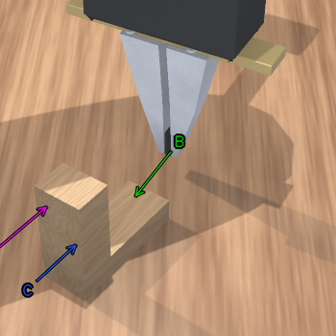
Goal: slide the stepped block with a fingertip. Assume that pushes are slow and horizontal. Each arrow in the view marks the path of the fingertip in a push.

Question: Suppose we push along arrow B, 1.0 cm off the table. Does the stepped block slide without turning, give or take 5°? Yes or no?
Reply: Yes
